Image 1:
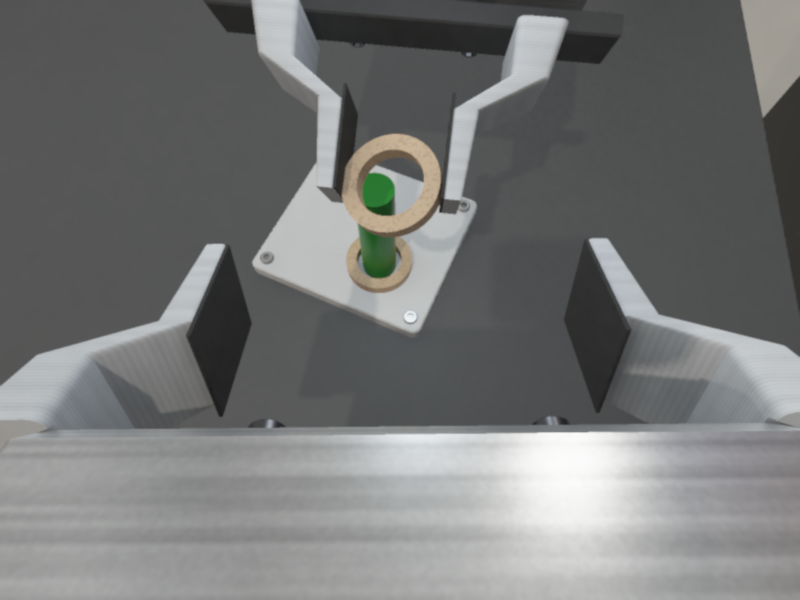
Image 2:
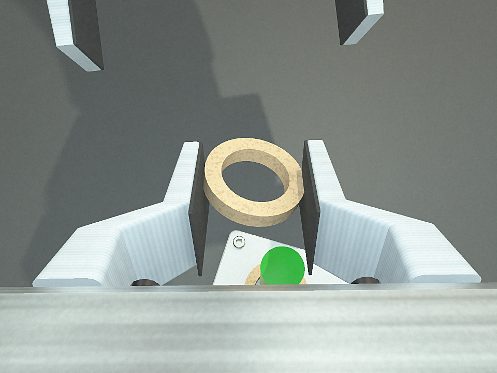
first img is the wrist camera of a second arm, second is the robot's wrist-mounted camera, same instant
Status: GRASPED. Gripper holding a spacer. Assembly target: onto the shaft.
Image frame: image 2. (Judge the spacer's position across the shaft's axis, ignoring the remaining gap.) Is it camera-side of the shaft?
No.
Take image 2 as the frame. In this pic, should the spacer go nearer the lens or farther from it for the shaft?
Nearer
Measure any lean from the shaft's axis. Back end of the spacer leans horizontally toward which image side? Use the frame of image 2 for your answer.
Right
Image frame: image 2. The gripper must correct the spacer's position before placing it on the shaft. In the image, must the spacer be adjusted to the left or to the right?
To the right
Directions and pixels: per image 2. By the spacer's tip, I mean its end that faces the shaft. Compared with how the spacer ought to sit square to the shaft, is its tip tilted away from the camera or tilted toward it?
Toward it
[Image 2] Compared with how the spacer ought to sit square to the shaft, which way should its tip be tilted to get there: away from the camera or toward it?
Away from the camera
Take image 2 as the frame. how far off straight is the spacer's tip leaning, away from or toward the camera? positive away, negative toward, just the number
-18°
